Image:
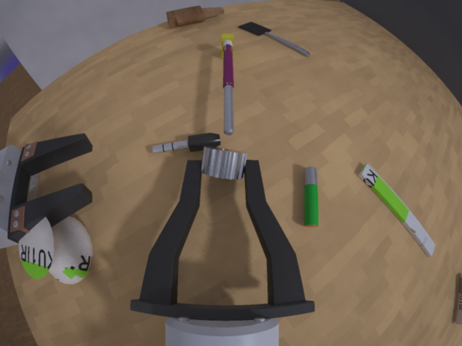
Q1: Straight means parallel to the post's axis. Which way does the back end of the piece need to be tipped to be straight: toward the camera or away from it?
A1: The back end needs to be tipped toward the camera.

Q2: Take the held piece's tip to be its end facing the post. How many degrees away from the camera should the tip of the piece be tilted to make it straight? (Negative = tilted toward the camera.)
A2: 33.5°

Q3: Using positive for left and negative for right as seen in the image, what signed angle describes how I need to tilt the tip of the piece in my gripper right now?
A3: 9.1°

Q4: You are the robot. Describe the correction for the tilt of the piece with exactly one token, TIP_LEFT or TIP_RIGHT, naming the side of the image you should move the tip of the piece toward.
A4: TIP_LEFT

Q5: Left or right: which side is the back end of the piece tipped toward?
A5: Left

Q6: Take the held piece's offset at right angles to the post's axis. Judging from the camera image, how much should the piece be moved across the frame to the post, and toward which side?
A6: 2.4 mm toward the right

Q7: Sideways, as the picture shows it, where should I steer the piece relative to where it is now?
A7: Further right
